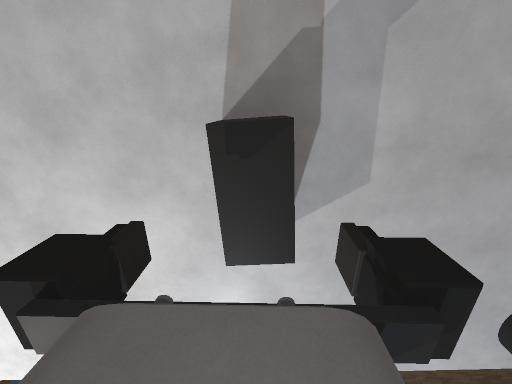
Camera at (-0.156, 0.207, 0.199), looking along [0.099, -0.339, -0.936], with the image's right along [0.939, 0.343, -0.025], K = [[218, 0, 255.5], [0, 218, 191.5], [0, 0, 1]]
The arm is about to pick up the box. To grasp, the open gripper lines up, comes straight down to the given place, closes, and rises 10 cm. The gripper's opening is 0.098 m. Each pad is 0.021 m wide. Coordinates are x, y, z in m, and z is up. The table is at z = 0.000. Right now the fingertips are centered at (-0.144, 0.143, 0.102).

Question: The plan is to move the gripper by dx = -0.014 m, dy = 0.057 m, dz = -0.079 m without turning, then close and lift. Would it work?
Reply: Yes

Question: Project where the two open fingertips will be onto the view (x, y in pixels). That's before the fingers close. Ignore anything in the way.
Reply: (193, 118) and (322, 117)

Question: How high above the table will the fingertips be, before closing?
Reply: 0.023 m
